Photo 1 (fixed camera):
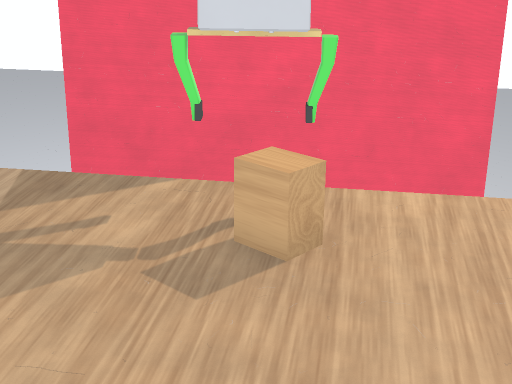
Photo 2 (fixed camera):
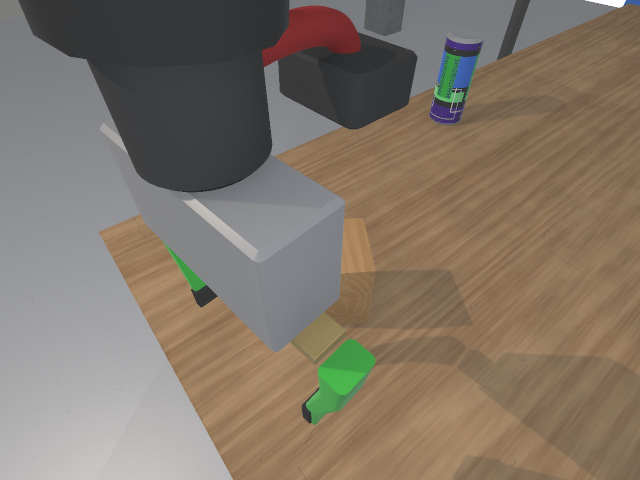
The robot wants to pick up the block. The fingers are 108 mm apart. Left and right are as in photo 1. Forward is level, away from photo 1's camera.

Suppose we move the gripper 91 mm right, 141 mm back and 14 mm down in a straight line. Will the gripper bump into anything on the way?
Yes
